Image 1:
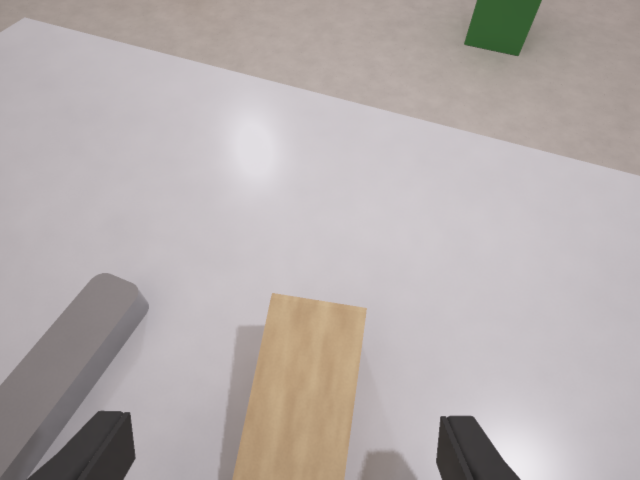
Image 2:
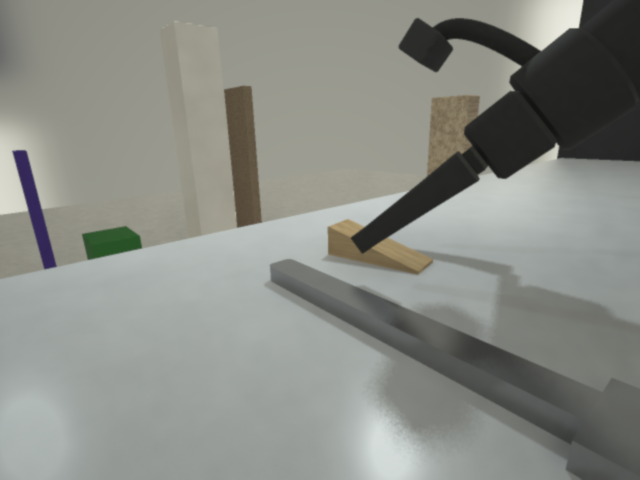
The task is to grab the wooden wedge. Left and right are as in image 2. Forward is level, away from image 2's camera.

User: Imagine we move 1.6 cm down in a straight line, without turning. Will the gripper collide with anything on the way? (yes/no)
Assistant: no
